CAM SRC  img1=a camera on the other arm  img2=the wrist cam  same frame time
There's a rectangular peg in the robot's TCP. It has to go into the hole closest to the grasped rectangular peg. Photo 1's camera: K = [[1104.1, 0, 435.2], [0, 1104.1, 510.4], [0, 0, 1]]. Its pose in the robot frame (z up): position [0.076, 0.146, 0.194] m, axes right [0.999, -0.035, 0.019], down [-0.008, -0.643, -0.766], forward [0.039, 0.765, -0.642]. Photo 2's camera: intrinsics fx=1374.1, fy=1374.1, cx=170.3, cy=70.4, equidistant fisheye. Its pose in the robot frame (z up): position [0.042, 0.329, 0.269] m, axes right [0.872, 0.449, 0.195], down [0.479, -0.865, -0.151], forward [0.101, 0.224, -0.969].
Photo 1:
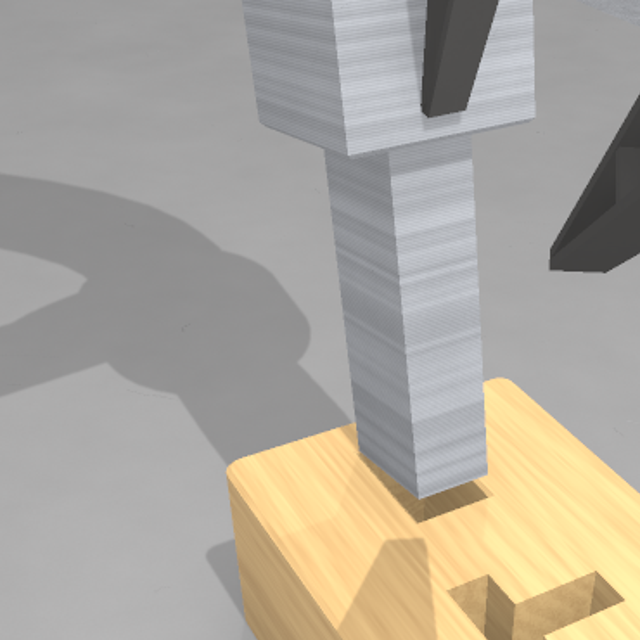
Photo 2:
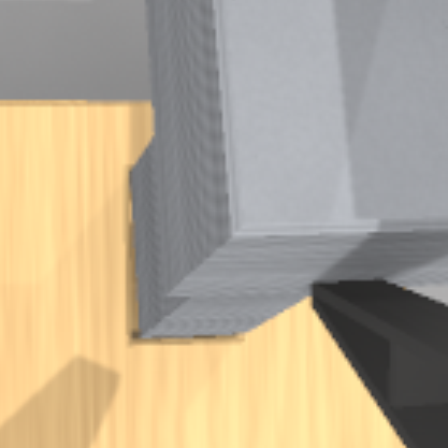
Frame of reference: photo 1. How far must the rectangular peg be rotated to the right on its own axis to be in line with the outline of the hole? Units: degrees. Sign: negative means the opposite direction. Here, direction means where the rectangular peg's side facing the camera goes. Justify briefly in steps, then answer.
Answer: Across its leading end, its midline runs from [387, 474] to [454, 451]
Matched to the hole, that would run from [387, 474] to [455, 451]
So it's rolled about 1° to the right
So: -1

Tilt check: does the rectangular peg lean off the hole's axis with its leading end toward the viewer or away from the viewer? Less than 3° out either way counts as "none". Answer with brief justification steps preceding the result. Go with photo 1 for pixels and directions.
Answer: If it were straight, the rectangular peg would be seen about 53° from end-on
It's seen about 62° from end-on
Its back end leans 62 - 53 = 9° away from the viewer, so its leading end points toward the viewer
So: toward

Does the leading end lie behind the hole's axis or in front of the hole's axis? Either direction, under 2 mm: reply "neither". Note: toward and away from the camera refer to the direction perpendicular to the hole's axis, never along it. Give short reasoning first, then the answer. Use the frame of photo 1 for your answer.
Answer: Leading end at [421, 462], hole at [421, 472]
Gap along the axis ≈ 2.8 mm
Pushed straight in, it lands at [421, 471]
Its miss has a component of 0.4 px away from the viewer
Scale that way ≈ 2.54 px/mm
Offset = 0.4 / 2.54 = 0.2 mm
So: neither

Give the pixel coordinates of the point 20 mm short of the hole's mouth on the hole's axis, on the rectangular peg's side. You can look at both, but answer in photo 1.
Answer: [422, 403]

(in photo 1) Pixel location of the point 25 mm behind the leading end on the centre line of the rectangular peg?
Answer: [413, 366]

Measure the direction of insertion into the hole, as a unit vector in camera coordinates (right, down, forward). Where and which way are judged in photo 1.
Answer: [-0.02, 0.77, 0.64]

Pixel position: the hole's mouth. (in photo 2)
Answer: [184, 253]

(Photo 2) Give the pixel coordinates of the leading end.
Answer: [187, 252]

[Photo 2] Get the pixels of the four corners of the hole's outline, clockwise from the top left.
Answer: [129, 169], [235, 169], [238, 337], [132, 340]

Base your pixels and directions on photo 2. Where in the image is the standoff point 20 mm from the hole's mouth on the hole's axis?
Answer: [209, 251]

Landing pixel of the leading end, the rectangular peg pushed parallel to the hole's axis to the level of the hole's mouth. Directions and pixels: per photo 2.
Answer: [184, 253]
